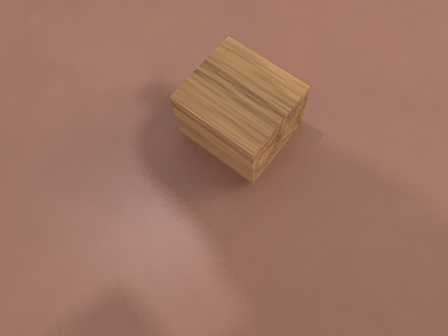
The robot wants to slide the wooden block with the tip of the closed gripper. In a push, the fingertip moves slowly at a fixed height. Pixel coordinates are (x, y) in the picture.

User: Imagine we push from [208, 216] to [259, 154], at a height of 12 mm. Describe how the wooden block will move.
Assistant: It slides, and turns counterclockwise by about 20° (seen from above).
